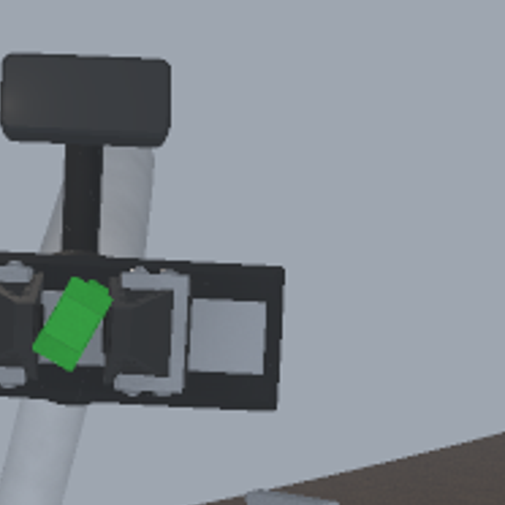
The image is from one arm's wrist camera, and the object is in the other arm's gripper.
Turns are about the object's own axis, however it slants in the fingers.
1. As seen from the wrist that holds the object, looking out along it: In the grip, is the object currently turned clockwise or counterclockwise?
counterclockwise

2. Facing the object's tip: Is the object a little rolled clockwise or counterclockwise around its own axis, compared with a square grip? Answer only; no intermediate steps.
clockwise

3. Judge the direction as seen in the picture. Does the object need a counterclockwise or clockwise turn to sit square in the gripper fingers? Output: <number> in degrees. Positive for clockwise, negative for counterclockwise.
-27

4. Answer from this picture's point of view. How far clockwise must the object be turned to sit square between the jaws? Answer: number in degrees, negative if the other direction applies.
-27
